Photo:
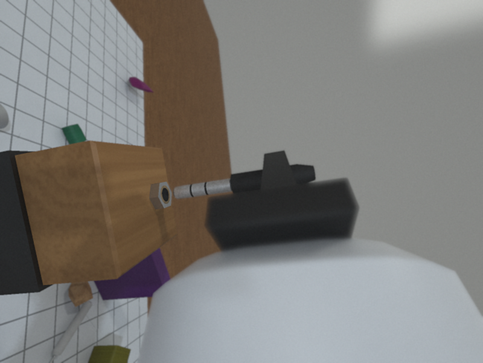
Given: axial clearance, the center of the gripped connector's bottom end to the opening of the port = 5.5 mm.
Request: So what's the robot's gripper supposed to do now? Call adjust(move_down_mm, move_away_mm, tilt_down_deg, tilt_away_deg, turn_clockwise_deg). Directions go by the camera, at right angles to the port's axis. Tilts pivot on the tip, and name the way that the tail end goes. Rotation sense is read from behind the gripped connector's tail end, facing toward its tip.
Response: adjust(0.0, 0.2, 0, 0, 0)

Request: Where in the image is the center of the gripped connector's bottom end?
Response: (175, 193)

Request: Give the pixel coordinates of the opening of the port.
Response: (165, 194)

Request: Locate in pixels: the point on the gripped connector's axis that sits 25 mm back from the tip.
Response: (223, 186)

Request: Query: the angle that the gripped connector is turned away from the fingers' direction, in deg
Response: 90

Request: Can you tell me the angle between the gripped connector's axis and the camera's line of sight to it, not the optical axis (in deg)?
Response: 64

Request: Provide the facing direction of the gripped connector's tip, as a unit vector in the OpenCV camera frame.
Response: [-0.98, 0.14, 0.17]

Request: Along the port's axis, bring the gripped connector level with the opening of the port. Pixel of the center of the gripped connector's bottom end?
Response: (165, 194)
